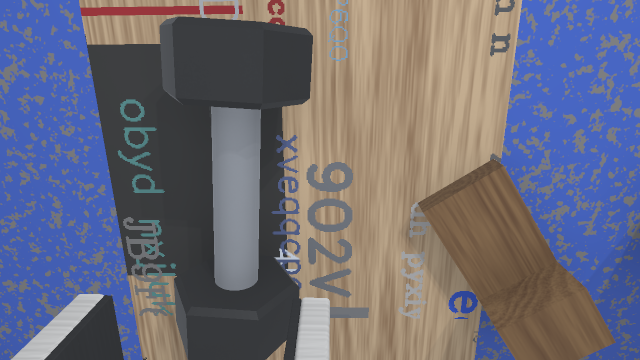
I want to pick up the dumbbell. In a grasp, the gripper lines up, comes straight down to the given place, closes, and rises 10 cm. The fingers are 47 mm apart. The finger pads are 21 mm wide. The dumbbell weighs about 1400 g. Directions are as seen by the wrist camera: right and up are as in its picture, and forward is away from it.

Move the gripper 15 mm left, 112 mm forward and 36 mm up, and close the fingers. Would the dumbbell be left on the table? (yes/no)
no
